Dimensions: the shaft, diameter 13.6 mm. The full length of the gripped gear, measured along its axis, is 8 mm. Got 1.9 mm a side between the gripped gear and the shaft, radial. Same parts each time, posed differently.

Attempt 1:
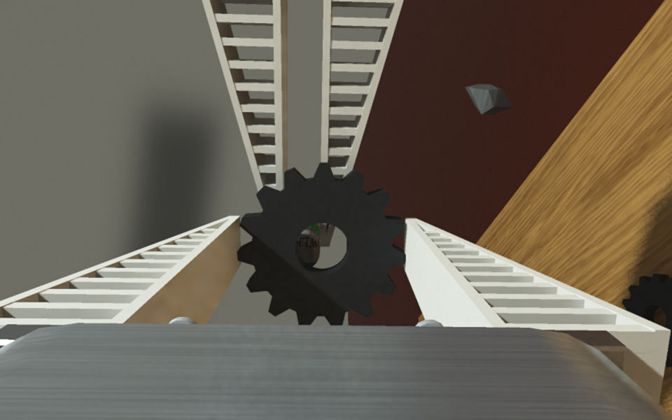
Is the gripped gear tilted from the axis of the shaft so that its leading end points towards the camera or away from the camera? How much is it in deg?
Away, 3°
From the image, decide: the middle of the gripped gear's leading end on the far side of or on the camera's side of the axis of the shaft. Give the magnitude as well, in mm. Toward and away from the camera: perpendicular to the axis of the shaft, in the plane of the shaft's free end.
Camera's side, 6.0 mm
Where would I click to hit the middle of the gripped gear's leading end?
[322, 243]
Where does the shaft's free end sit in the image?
[300, 254]
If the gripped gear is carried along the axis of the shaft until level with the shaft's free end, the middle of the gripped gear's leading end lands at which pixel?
[322, 240]

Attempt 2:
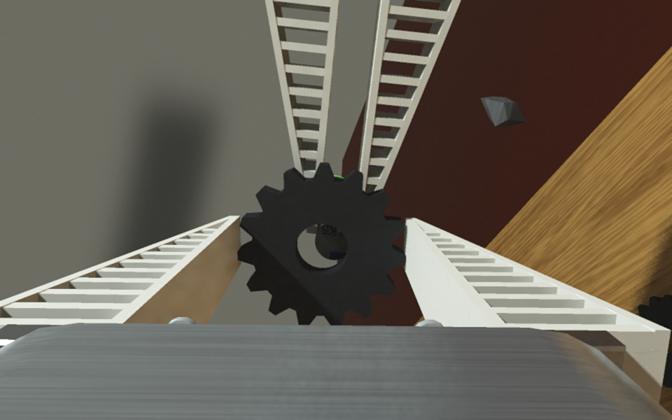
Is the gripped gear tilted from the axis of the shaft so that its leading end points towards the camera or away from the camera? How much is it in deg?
0°
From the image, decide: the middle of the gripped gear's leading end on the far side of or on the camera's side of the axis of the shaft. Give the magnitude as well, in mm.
Camera's side, 0.3 mm
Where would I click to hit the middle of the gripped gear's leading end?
[322, 243]
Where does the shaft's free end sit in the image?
[334, 243]
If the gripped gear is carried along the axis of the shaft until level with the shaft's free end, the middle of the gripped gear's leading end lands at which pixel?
[322, 241]

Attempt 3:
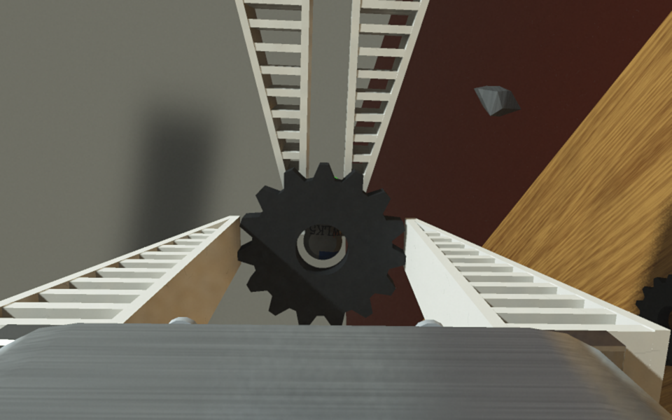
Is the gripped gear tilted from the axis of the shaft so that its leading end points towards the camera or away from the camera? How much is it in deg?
0°
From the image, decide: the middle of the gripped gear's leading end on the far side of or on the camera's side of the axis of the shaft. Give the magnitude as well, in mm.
0.0 mm
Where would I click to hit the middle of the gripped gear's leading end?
[322, 243]
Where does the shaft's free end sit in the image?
[322, 242]
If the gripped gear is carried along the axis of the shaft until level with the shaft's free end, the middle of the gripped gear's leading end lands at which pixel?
[322, 242]

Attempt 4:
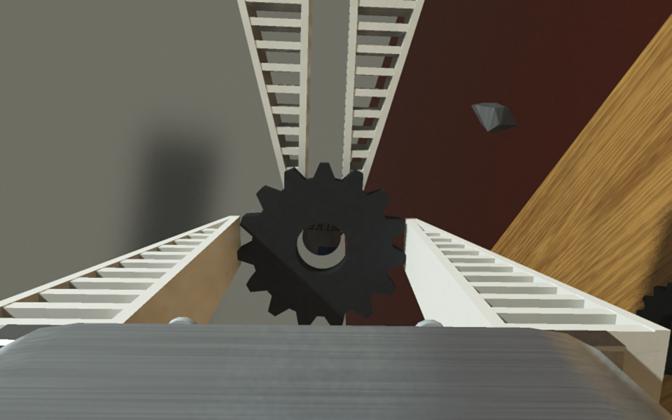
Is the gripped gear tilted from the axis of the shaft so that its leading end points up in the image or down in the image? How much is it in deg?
0°
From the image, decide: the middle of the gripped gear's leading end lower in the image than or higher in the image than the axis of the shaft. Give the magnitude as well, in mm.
Lower, 1.6 mm
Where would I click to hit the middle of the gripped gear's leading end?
[322, 243]
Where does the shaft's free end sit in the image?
[321, 237]
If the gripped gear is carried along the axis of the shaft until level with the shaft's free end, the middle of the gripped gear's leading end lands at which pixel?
[322, 242]

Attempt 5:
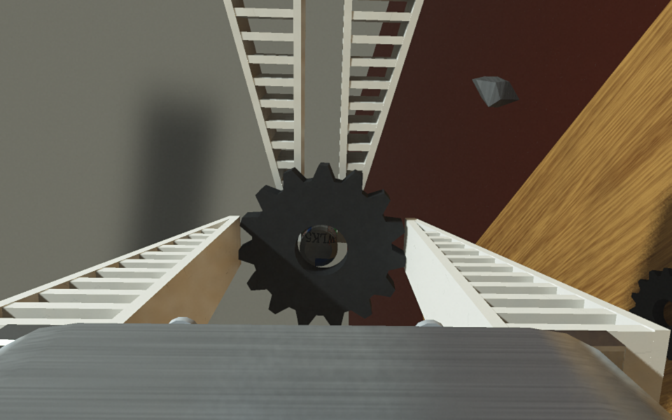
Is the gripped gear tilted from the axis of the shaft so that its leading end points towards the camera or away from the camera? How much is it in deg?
0°
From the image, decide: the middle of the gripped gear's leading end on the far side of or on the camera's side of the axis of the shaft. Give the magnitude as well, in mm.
Camera's side, 3.6 mm
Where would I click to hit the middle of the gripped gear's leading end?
[323, 243]
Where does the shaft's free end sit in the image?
[318, 250]
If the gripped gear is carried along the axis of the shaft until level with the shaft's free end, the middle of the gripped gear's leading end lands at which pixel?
[323, 240]

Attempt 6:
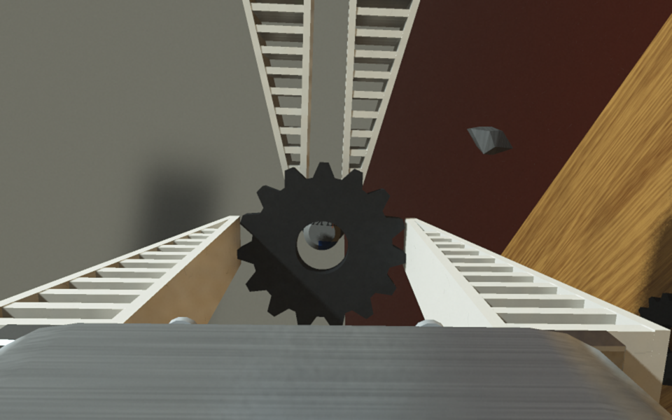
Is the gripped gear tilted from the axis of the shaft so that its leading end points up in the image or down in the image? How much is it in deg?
0°
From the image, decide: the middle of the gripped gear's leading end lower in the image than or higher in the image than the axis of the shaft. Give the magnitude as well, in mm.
Lower, 2.8 mm
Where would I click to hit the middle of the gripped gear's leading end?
[322, 244]
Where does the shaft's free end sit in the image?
[321, 232]
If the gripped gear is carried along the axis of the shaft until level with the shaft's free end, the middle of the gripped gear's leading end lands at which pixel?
[323, 240]

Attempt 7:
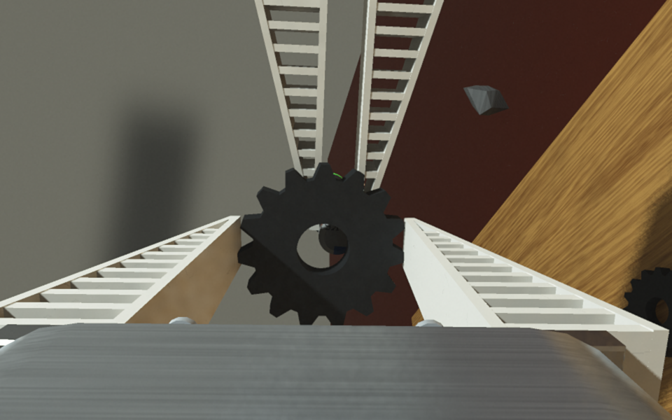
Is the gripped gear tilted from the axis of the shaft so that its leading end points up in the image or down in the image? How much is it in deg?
Down, 1°
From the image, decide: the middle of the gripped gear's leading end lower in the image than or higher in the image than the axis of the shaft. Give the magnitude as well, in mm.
Lower, 0.3 mm
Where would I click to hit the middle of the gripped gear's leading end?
[321, 243]
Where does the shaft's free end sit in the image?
[337, 238]
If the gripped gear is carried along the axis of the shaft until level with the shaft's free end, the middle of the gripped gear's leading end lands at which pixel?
[321, 239]

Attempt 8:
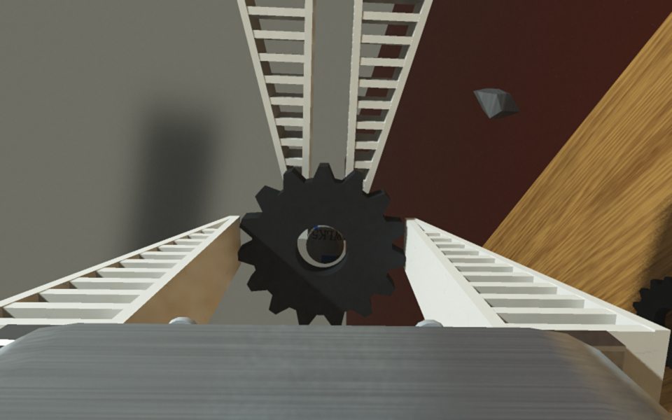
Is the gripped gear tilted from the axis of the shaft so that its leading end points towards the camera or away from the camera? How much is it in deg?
Towards, 3°
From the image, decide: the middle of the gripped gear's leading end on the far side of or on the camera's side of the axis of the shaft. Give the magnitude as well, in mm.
Camera's side, 2.6 mm
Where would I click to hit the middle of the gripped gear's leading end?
[322, 243]
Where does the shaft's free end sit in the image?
[324, 247]
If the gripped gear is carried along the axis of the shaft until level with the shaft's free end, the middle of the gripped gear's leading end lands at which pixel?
[323, 239]
